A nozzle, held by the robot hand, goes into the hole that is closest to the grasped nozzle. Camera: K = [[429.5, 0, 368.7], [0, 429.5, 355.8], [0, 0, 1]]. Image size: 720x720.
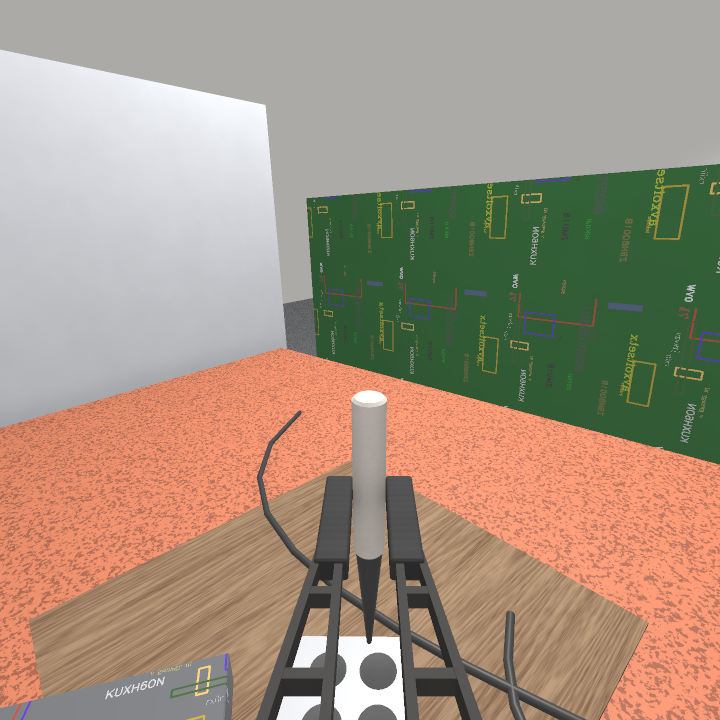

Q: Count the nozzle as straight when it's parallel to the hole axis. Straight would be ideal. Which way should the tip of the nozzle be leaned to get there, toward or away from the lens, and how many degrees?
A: Toward the lens, 2°

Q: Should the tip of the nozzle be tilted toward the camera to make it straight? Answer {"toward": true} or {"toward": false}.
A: {"toward": true}

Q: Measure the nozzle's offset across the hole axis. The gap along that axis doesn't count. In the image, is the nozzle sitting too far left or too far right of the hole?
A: Left
